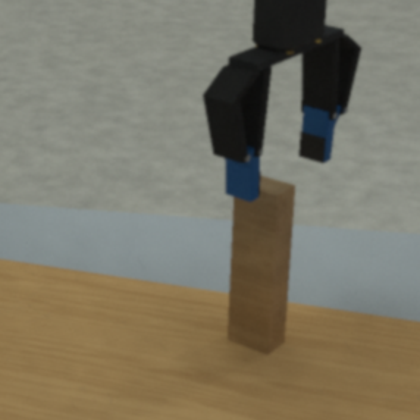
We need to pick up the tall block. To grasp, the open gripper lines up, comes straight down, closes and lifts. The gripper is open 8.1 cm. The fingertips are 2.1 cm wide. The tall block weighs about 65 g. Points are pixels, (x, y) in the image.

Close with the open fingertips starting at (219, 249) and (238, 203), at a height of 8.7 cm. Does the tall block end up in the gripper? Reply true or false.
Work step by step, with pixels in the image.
Way in: clear.
The fingers overlap it by 4.2 cm from their tips.
They only catch its edge, so the first finger pushes it aside.
Answer: false
